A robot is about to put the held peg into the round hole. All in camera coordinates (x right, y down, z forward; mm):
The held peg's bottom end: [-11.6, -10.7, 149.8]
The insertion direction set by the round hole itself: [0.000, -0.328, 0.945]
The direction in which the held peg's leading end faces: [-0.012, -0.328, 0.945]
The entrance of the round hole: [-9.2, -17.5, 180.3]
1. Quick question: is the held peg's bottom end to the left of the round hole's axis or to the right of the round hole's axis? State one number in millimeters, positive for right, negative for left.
-2

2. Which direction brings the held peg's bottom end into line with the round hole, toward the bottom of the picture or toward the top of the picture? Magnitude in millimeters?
down, 4 mm

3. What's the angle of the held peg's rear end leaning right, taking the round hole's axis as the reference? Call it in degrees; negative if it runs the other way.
0.7

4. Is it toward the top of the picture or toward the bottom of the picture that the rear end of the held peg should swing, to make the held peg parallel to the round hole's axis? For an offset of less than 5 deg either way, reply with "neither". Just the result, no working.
neither
